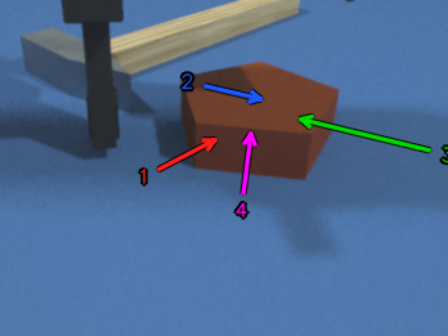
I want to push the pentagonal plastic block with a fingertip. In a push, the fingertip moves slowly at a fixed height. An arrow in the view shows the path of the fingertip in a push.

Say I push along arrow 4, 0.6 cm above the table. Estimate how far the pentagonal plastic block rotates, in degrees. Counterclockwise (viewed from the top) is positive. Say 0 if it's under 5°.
0
